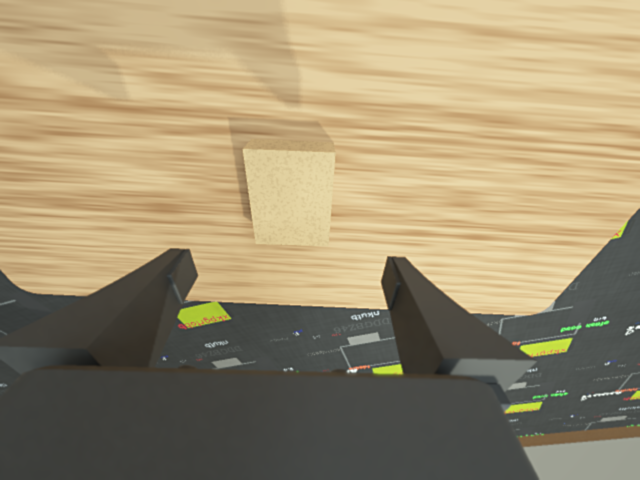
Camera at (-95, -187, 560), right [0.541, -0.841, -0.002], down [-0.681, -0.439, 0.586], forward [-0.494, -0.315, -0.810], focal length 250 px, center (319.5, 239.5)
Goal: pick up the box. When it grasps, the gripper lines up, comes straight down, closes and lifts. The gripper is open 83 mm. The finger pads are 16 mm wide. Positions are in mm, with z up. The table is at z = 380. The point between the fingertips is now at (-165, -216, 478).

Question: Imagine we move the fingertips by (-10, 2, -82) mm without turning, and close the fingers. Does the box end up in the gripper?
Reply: Yes

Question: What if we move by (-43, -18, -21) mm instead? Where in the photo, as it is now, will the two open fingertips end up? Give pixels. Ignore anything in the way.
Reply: (217, 296) and (352, 301)

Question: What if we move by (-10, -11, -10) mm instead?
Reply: (218, 270) and (381, 276)
